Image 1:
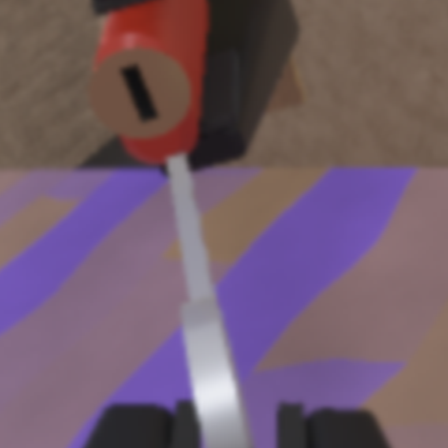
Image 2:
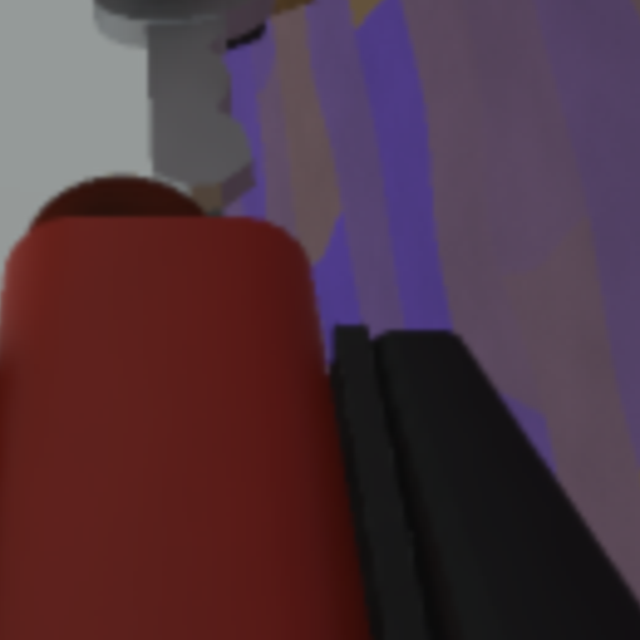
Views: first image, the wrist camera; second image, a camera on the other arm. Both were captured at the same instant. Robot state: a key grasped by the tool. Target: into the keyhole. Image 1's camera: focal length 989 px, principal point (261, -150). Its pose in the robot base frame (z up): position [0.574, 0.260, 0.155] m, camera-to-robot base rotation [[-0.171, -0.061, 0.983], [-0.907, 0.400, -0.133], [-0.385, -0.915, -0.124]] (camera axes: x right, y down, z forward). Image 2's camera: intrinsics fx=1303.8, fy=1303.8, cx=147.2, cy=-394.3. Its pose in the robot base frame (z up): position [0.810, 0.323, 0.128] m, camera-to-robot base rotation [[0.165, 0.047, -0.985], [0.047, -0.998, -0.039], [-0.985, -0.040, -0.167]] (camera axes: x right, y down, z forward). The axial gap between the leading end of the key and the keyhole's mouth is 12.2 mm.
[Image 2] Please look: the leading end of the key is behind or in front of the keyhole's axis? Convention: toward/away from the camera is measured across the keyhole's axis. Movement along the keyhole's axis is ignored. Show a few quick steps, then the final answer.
Image 2: tip at (206, 197), keyhole at (122, 260)
Image 1: tip at (180, 173), keyhole at (139, 93)
Let g be the gap along the axis, d the offset away from image 2's camera, and s the offset to the right in image 2
s ≈ 6.8 mm
In image 2 it looks 4.8 mm out along the axis: 0.67 g - 0.74 d + 0.03 s = 4.8
In image 1 it looks 7.6 mm across the axis (right is positive): 0.88 d + 0.48 s = 7.6
Solving: g = 12.3 mm, d = 4.9 mm
=> Behind
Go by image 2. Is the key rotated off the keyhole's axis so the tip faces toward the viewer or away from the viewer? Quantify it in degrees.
Toward, 10°
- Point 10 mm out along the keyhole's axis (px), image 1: (131, 131)
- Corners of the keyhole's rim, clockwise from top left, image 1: (119, 68), (137, 63), (159, 117), (141, 123)
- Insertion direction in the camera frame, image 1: [-0.01, -0.29, 0.96]
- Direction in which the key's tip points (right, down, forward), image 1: [-0.18, -0.21, 0.96]
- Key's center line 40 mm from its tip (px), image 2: (184, 7)
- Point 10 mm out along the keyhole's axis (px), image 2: (124, 167)
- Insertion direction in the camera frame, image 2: [0.00, 0.27, -0.96]
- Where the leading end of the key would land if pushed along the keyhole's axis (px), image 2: (213, 312)
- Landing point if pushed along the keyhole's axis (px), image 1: (186, 123)
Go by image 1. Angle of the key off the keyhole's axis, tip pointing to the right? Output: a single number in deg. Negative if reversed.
-9
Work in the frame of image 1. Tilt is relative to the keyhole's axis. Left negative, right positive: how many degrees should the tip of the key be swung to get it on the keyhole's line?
9°
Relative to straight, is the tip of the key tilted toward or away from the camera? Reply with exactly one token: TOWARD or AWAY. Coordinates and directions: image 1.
AWAY
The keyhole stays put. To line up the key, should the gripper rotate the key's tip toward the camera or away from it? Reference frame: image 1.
Rotate the tip 6° toward the camera.
